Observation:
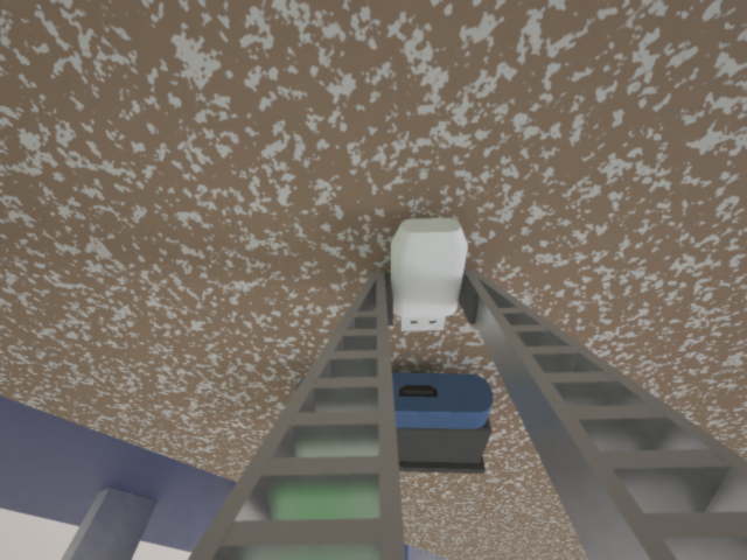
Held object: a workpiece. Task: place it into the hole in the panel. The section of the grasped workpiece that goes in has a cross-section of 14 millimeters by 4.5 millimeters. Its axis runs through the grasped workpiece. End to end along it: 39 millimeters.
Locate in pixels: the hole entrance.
[418, 390]

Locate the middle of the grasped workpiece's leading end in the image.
[421, 326]

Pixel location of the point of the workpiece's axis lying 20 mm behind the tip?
[425, 280]

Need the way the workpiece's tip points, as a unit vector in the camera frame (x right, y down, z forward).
[0.03, 0.76, 0.64]

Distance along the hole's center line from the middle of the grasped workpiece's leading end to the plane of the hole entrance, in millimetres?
30 mm

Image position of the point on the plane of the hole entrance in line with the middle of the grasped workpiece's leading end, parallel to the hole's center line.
[417, 376]

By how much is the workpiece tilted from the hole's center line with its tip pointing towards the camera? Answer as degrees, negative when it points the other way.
+1.0

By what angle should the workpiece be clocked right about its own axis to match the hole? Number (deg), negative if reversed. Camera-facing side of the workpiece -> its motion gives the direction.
-2.7

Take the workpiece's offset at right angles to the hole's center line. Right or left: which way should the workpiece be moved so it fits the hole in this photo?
right

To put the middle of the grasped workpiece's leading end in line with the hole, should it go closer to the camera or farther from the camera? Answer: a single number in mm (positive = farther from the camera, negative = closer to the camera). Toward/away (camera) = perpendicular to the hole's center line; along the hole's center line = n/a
-6

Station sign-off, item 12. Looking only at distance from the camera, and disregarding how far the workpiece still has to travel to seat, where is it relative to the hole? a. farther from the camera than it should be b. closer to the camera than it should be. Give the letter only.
a

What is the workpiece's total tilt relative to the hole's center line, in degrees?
1.1
